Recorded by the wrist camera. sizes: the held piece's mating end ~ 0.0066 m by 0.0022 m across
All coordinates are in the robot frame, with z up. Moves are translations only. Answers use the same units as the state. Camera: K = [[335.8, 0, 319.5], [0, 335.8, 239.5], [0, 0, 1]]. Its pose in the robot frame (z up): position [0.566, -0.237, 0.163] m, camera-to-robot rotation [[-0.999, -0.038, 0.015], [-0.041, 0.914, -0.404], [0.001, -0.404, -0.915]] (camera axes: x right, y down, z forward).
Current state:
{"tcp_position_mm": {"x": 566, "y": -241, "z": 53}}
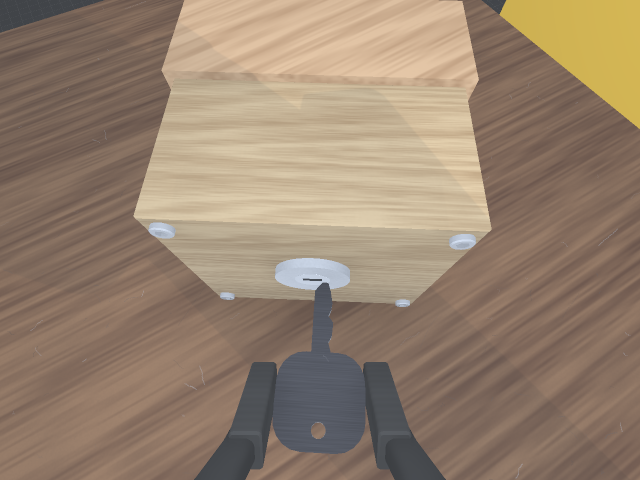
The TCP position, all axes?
{"x": 566, "y": -241, "z": 53}
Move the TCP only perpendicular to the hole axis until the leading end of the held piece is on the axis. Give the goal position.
{"x": 571, "y": -241, "z": 47}
